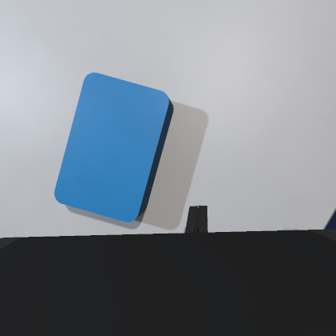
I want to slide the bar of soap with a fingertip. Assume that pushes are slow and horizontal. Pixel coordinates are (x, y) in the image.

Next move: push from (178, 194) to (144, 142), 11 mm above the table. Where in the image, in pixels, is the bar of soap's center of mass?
(117, 148)

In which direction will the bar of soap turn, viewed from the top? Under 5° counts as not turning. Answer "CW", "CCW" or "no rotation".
CCW
